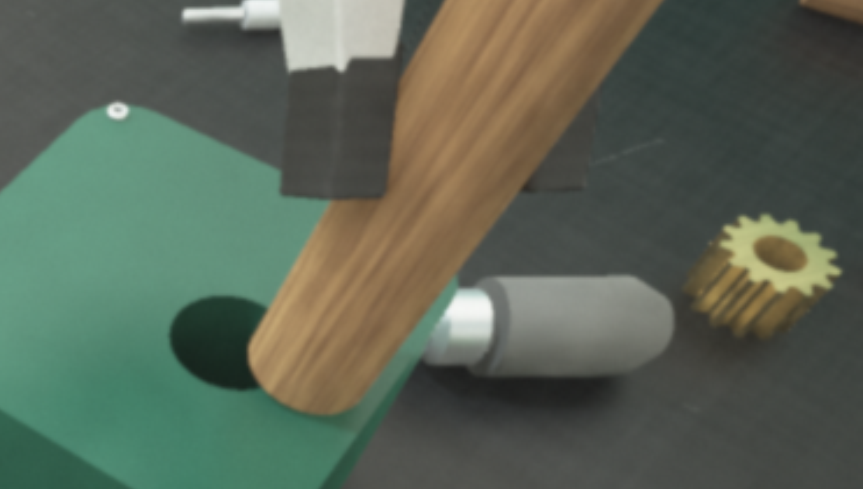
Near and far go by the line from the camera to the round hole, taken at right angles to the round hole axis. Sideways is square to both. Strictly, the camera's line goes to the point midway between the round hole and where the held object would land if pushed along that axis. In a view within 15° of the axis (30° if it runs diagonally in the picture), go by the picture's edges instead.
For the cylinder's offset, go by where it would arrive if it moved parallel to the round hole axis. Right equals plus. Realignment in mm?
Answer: -13 mm
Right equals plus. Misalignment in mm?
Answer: 13 mm
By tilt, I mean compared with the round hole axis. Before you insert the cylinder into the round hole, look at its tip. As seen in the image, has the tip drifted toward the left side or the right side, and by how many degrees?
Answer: The left side, 6 degrees
